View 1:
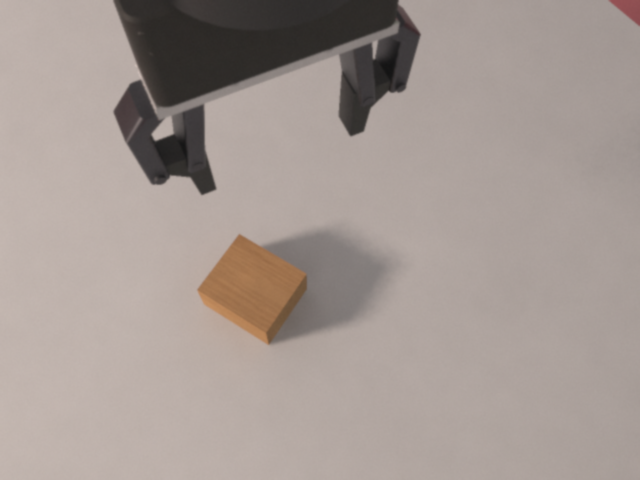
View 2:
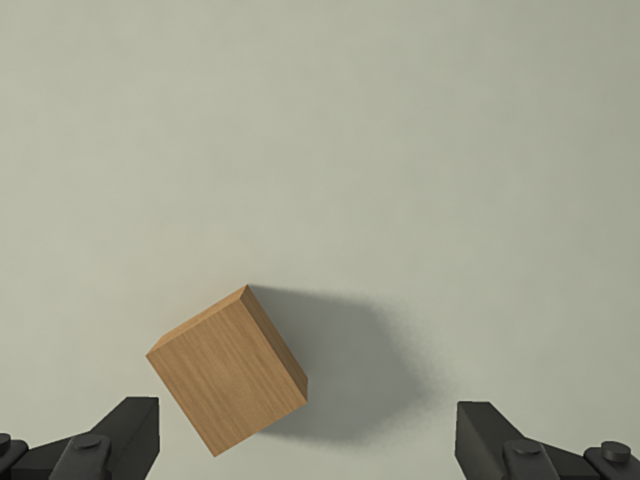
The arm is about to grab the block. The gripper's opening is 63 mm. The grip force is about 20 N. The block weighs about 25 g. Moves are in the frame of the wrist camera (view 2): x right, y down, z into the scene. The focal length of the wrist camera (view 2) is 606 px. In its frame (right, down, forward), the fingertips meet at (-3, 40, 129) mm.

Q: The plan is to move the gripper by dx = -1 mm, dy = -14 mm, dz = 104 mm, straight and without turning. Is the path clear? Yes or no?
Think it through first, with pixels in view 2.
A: Path of the gripper's tip: (308, 427) to (310, 307)
Height above the table: 105 mm to 0 mm
After 81 mm, a finger hits the block at (198, 340).
Answer: No
